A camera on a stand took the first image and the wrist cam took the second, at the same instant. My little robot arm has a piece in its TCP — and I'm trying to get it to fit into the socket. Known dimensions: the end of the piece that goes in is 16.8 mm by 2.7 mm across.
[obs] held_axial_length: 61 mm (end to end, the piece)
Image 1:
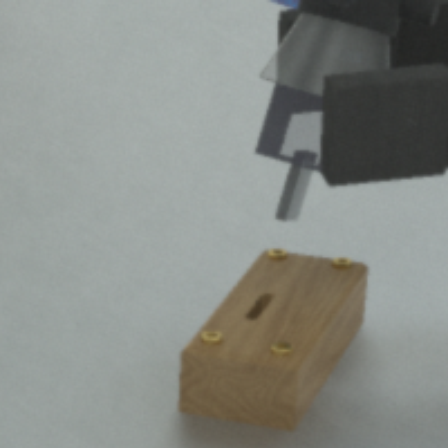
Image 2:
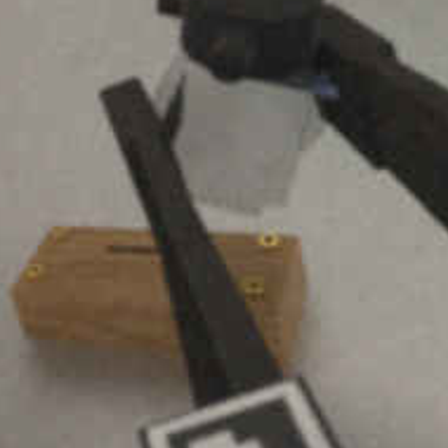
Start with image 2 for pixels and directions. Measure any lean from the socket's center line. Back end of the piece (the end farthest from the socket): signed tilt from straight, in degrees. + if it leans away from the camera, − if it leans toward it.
-16°

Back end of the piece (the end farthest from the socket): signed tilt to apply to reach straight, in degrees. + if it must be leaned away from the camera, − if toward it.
16°
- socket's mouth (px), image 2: x=137, y=249

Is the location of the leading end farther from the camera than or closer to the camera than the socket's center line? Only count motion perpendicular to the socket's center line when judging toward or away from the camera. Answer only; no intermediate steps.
closer

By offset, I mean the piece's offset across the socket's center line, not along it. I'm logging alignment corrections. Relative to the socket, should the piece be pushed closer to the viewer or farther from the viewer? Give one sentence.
It should be pushed farther from the viewer.
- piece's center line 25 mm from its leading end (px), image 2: x=235, y=125
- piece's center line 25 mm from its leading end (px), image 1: x=317, y=117
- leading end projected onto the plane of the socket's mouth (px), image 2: x=235, y=251
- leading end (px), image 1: x=286, y=219
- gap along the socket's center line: 13 mm
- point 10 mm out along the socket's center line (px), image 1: x=262, y=266

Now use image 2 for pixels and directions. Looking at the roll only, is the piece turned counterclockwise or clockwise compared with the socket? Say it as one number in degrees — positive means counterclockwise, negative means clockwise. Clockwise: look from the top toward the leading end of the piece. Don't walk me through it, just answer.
-1
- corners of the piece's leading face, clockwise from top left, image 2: x=193, y=193, x=260, y=211, x=258, y=219, x=190, y=200

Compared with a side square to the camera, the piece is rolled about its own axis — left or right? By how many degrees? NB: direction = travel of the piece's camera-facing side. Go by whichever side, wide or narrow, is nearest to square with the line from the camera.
8° left

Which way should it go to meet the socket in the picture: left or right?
Left
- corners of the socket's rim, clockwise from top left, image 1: x=263, y=292, x=275, y=294, x=255, y=319, x=243, y=318
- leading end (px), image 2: x=225, y=206

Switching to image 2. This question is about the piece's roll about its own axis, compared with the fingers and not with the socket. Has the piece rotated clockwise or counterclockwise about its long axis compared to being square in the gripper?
clockwise
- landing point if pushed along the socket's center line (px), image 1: x=282, y=269

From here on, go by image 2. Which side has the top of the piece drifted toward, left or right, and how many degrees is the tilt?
Right, 12°
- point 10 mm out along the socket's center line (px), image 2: x=128, y=216
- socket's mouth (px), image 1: x=259, y=305

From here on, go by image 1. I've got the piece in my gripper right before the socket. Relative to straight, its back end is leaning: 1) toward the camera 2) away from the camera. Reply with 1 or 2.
2

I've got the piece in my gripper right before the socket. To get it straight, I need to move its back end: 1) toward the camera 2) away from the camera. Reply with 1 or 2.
1

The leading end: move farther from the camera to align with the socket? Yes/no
no

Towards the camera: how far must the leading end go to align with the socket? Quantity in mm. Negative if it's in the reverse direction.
24
